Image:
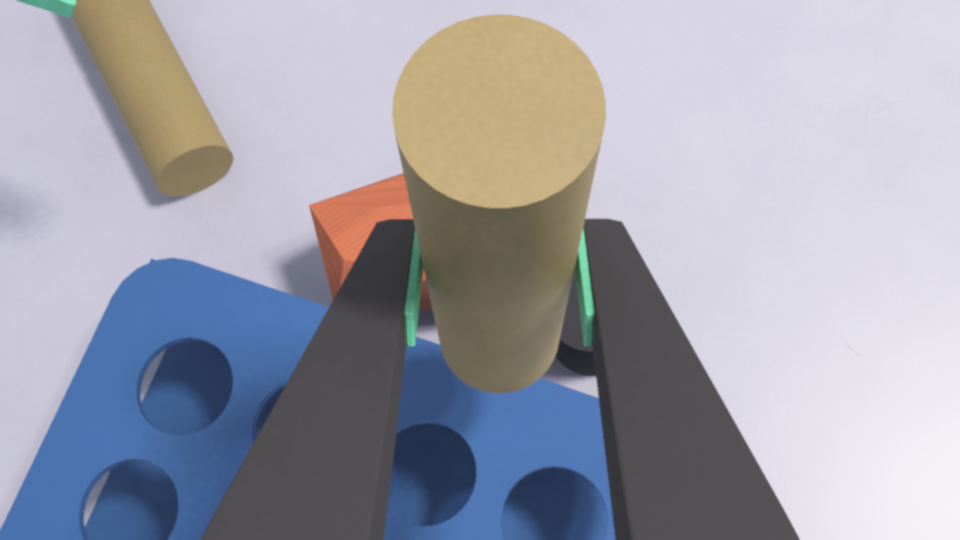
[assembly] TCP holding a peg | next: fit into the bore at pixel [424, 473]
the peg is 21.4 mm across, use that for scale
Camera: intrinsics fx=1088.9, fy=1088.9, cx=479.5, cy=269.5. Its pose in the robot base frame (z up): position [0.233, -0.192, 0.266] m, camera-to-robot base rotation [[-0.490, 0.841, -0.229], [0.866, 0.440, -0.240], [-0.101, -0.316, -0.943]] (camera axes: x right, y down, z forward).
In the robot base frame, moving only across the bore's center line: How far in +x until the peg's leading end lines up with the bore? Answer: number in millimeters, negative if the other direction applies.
+25.7

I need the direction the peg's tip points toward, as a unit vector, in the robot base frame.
[0.03, -0.08, -1.00]

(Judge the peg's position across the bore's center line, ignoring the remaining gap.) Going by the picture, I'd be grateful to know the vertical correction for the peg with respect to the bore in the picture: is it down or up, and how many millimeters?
Down, 18.7 mm

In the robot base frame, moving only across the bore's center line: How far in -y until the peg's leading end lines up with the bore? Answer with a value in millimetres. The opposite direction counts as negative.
+7.4

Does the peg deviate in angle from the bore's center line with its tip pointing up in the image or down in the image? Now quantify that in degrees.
up, 1°

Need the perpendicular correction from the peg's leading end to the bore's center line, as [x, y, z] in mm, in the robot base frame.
[25.7, -7.4, 0.0]

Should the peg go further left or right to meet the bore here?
left

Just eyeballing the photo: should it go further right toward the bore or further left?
It should go further left.

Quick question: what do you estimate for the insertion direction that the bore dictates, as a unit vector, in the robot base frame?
[0.00, 0.00, -1.00]

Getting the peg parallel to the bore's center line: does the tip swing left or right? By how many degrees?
right, 5°

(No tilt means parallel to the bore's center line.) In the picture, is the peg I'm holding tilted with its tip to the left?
Yes
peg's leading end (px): (499, 334)
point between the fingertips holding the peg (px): (499, 231)
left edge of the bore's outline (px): (373, 473)
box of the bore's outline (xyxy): [373, 421, 476, 526]
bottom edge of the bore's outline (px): (423, 526)
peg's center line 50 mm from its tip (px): (499, 241)
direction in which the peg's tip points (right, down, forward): [0.02, 0.31, 0.95]

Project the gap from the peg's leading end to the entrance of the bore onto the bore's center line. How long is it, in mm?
Can't tell exactly from nearly end-on: roughly 34 to 58 mm. A look from the side would help.
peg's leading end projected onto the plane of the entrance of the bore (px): (515, 383)
